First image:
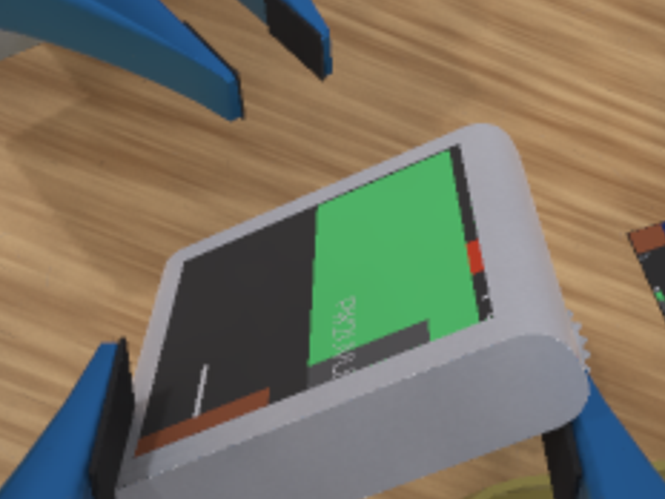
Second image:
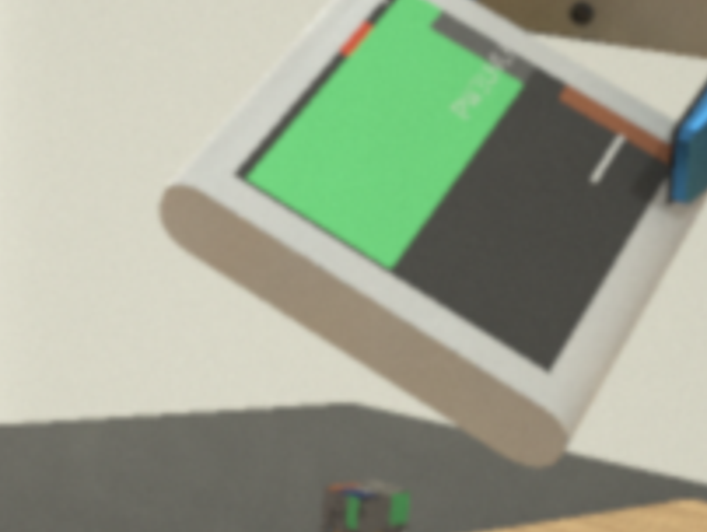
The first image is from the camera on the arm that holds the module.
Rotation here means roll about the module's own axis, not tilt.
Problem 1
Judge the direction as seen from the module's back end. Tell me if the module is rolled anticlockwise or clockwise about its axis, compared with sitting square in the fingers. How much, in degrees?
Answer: anticlockwise, 26 deg
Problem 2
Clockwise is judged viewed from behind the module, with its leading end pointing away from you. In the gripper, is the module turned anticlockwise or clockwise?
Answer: anticlockwise
